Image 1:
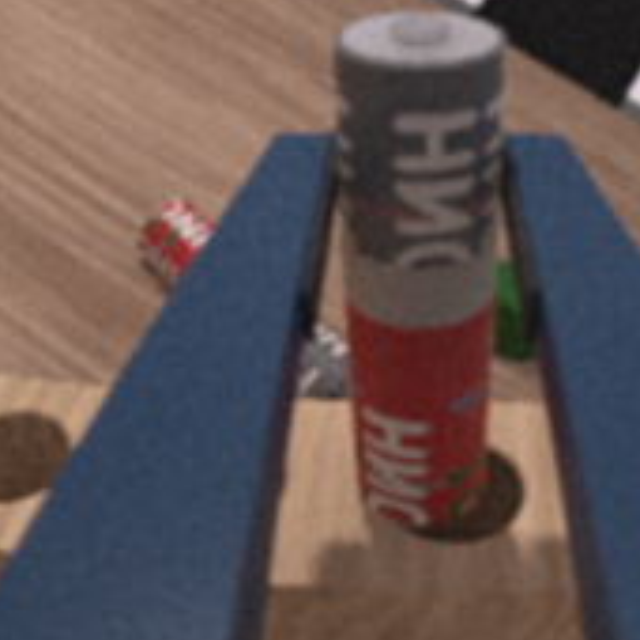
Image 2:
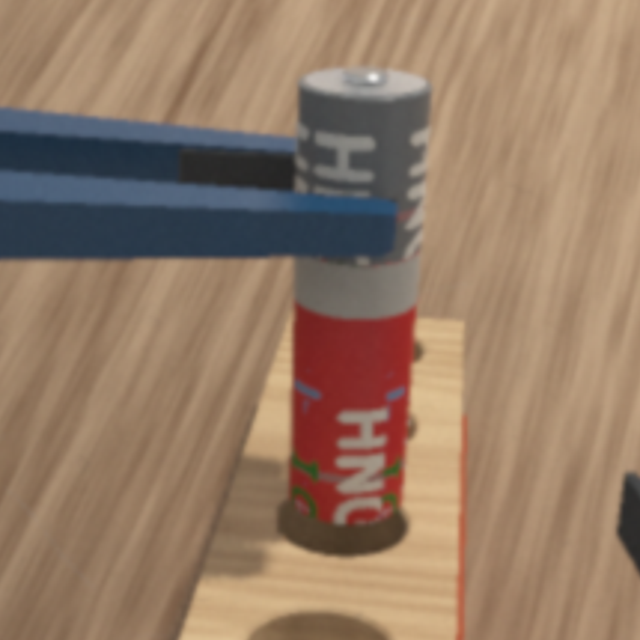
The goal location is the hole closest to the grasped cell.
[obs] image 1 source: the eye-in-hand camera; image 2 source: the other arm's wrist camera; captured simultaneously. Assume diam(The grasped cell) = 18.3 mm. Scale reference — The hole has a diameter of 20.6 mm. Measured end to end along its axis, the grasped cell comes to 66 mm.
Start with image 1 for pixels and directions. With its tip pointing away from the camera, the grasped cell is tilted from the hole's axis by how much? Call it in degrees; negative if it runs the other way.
0.0
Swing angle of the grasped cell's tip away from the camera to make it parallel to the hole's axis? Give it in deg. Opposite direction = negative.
0.0
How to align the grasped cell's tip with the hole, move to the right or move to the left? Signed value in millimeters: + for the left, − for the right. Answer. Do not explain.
-4.8
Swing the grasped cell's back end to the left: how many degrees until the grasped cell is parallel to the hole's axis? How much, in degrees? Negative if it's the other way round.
0.0
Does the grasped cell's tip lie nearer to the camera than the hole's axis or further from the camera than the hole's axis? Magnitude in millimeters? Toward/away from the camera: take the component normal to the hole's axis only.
further, 0.1 mm
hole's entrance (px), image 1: [454, 486]
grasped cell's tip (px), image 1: [420, 478]
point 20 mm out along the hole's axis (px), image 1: [456, 382]
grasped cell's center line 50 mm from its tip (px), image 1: [419, 163]
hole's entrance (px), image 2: [342, 520]
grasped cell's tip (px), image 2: [345, 496]
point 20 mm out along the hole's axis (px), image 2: [347, 405]
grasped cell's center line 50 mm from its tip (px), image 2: [360, 189]
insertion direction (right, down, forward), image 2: [-0.02, 0.88, 0.48]
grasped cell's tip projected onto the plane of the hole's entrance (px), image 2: [345, 505]
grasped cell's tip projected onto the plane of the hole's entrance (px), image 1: [420, 486]
